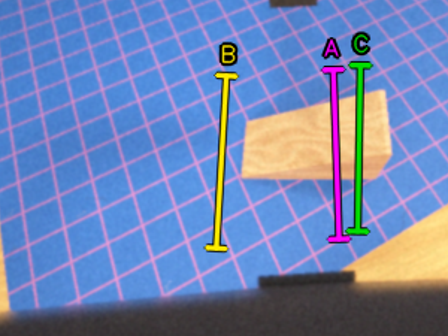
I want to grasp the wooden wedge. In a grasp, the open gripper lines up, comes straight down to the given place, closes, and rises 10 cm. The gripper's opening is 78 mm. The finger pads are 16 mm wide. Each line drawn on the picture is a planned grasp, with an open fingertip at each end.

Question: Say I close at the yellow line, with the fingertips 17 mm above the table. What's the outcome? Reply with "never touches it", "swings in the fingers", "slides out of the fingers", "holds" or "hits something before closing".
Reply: never touches it
